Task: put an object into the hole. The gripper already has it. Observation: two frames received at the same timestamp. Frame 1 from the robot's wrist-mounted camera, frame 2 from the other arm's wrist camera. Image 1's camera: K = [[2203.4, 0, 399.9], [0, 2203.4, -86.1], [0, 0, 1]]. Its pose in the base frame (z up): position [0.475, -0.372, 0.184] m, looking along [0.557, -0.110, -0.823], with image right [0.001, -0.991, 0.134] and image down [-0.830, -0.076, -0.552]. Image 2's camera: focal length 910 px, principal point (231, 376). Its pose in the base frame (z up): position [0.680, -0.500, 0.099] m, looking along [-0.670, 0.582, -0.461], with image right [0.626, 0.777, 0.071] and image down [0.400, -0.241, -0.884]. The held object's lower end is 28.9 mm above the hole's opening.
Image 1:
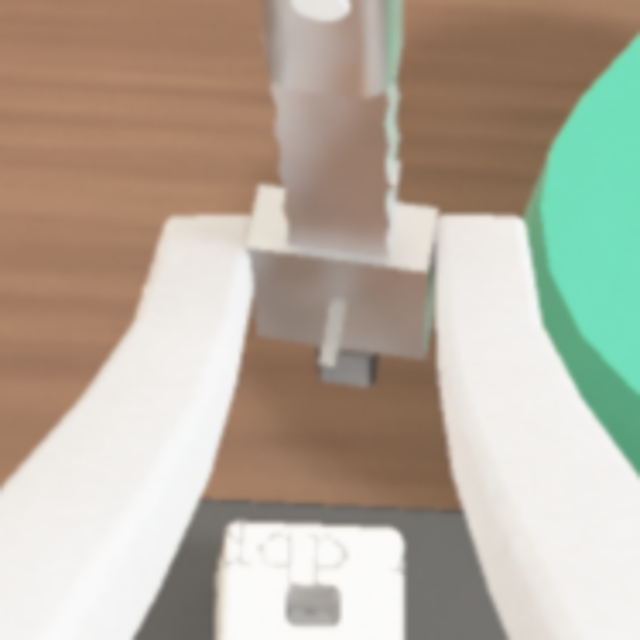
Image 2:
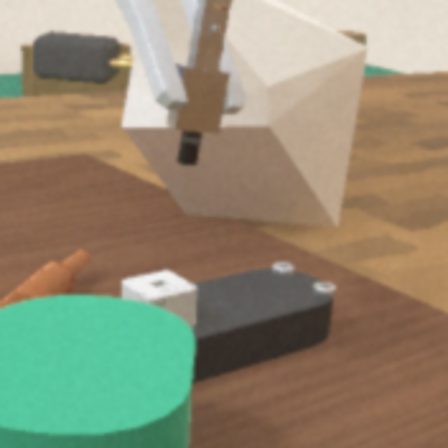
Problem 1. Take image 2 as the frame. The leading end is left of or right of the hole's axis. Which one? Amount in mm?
Right, 4.7 mm
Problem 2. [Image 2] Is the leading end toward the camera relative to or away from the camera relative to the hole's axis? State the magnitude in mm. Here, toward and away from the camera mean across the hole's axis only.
Toward, 5.1 mm
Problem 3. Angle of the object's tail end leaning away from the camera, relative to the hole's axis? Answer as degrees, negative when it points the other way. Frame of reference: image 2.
+4
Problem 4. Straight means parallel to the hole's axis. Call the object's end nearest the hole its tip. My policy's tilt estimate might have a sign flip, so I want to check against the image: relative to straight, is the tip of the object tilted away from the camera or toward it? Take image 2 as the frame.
The tip is tilted toward the camera.
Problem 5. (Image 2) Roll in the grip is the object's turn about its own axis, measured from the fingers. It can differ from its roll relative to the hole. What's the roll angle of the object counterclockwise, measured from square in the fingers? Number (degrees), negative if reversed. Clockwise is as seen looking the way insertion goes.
-9
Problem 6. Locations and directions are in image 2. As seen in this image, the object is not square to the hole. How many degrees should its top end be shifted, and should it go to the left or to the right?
7 degrees, to the left
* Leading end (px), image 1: (348, 365)
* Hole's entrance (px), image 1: (313, 605)
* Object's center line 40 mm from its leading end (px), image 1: (333, 36)
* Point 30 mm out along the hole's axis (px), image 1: (361, 464)
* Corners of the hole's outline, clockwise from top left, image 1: (284, 582), (342, 584), (342, 629), (283, 626)
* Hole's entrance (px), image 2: (159, 283)
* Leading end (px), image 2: (186, 164)
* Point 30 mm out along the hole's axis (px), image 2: (164, 151)
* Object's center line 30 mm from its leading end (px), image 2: (212, 11)
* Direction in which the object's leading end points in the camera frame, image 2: [-0.19, 0.90, 0.39]
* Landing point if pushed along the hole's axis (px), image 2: (180, 293)
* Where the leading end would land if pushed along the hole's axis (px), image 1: (304, 512)
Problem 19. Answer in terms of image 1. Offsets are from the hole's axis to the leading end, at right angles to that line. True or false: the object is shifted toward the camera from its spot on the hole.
False
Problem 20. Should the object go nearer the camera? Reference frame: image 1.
Yes
